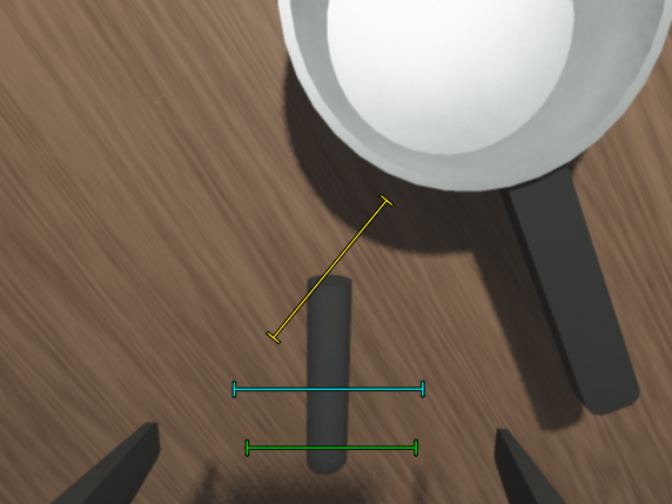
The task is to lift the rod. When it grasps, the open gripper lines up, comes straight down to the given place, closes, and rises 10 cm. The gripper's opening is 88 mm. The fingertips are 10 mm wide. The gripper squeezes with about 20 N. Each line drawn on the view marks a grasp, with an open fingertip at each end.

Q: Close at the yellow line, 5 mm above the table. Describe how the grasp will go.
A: It slips out as the fingers close.
